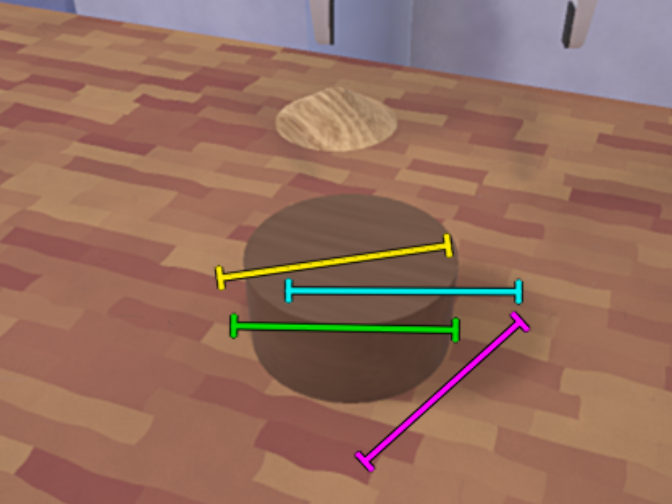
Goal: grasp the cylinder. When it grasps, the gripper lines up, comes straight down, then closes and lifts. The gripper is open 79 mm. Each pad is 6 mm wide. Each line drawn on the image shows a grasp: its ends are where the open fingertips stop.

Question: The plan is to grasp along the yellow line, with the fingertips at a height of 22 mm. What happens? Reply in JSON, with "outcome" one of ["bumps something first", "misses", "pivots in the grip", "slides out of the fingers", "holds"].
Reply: {"outcome": "holds"}
